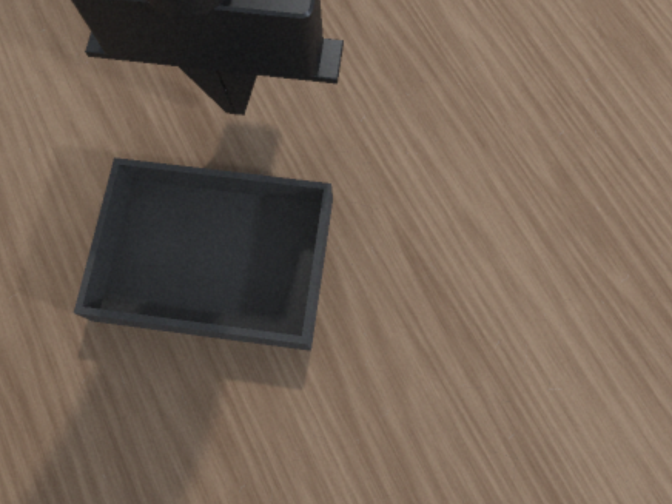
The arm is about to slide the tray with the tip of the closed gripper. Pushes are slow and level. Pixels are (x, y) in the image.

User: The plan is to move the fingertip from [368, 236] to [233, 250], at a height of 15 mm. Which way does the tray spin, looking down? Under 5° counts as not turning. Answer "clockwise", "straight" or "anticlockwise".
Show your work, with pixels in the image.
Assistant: In the image, it goes mostly left.
The center of mass is at [212, 254].
The push's line passes through the center of mass.
Pushing left, through the center of mass, slides it with almost no turn.
Answer: straight
